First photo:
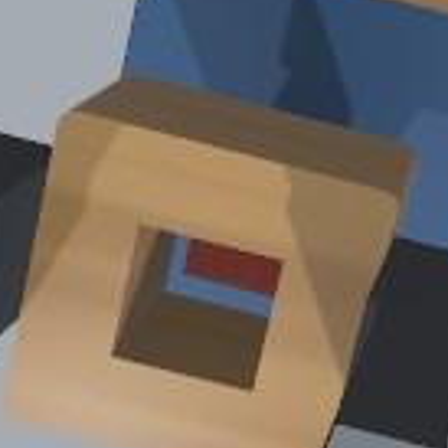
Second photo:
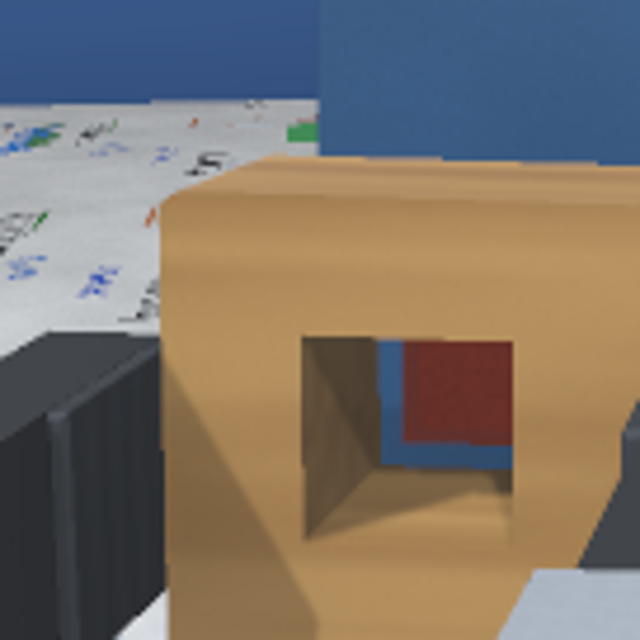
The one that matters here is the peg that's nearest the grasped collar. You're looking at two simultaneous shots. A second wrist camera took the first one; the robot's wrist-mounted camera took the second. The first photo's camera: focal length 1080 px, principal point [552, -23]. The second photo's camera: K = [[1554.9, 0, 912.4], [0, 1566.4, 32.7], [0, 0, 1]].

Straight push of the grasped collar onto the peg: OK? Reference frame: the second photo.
Yes. It's lined up and straight, so slide it straight on.
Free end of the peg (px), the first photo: [244, 243]
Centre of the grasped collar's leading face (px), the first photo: [240, 248]
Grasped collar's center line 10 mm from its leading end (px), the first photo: [212, 287]
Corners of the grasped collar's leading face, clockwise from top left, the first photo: [122, 68], [422, 146], [352, 418], [66, 345]
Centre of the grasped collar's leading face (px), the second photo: [472, 376]
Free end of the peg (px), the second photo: [477, 371]
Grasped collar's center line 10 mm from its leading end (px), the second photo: [430, 419]
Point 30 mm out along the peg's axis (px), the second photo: [333, 523]
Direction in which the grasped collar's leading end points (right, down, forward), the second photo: [0.03, -0.09, 1.00]
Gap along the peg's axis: 1.3 mm
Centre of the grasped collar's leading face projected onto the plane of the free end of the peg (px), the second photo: [477, 371]
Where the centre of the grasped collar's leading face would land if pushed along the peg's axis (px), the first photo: [244, 243]
